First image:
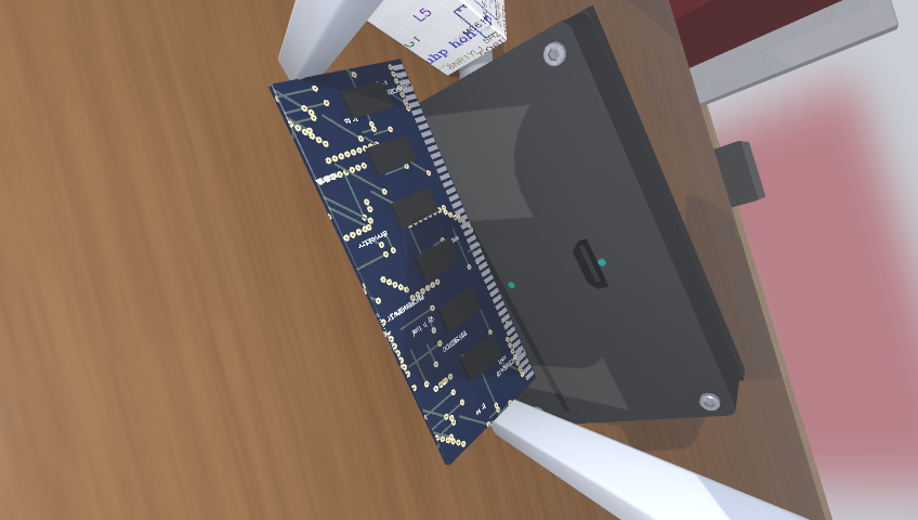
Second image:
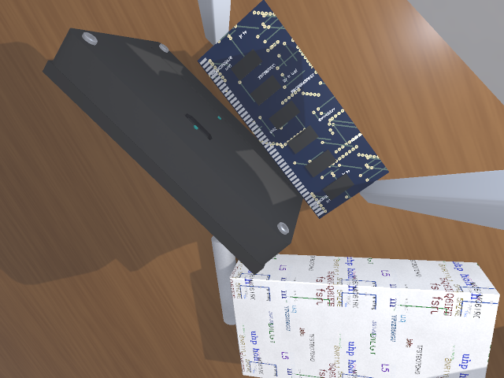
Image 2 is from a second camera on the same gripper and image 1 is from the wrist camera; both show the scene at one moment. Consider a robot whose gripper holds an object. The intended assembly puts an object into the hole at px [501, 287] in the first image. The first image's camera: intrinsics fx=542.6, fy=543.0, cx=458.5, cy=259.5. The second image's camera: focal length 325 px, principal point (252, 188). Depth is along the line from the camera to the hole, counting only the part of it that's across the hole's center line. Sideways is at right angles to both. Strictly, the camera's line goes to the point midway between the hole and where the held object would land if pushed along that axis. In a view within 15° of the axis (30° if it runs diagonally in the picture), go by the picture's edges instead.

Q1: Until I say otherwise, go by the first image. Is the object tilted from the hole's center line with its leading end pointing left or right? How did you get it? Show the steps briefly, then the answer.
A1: Leading end at (470, 226)
30 mm back along its center line: (391, 270)
If it were straight, that would be at (411, 282)
The difference has a component of 23.1 px left
At about 4.29 px/mm, that's 23.1 / 4.29 = 5.4 mm
Its rear end leans asin(5.4 / 30) = 10° that way, so its leading end points right
Answer: right

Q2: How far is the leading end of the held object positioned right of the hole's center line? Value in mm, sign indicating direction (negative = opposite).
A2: -18.1

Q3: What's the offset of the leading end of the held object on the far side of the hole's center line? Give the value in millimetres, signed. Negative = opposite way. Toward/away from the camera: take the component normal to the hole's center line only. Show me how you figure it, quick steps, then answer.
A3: The first image: leading end at (470, 226), hole at (501, 287)
The second image: leading end at (260, 142), hole at (221, 117)
Let g be the gap along the axis, d the offset away from the first image's camera, and s the offset to the right in the first image
s ≈ -18.1 mm
In the first image it looks -7.6 mm out along the axis: 0.65 g + 0.76 d + 0.07 s = -7.6
In the second image it looks 3.3 mm out along the axis: 0.95 g + 0.3 d - 0.09 s = 3.3
Solving: g = 6.0 mm, d = -13.5 mm
Answer: -13.5
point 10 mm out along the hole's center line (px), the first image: (487, 305)
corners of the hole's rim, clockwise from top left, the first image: (425, 151), (431, 148), (567, 406), (562, 407)
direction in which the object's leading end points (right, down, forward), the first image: [0.63, -0.39, 0.68]
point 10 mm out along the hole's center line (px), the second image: (234, 102)
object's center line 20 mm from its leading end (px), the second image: (294, 115)
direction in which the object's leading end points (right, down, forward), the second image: [-0.78, 0.58, 0.25]
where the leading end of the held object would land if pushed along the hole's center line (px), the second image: (251, 151)
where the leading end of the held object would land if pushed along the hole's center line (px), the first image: (480, 217)

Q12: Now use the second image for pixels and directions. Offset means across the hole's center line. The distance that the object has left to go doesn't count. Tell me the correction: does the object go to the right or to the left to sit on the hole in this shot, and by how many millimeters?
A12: To the left, 21.8 millimeters

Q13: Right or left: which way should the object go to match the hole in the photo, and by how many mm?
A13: Left, 21.8 mm
